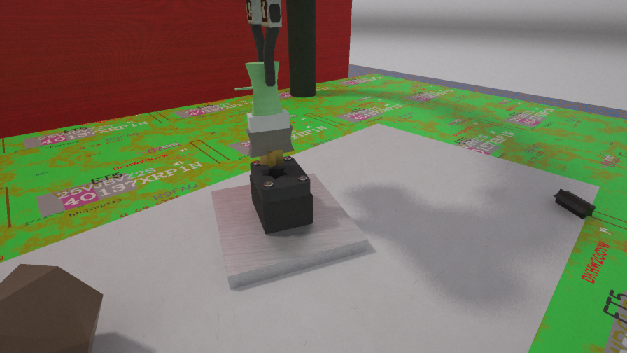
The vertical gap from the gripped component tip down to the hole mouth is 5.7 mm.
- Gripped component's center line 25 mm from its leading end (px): (269, 131)
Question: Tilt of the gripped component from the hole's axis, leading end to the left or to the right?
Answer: Right
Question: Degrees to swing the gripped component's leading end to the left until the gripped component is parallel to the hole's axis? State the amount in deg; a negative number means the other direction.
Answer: +2
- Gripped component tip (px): (272, 162)
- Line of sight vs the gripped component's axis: 65°
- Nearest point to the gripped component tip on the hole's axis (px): (275, 166)
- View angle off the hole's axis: 63°
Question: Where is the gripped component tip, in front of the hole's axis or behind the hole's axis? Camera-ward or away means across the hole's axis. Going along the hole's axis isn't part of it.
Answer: Behind
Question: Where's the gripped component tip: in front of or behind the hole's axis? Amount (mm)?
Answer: 6.4 mm behind
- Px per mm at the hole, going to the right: 1.3
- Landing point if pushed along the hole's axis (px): (273, 169)
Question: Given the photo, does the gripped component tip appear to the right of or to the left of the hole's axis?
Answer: Left
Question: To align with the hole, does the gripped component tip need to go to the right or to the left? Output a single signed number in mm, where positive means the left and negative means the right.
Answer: -2.1
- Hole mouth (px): (276, 173)
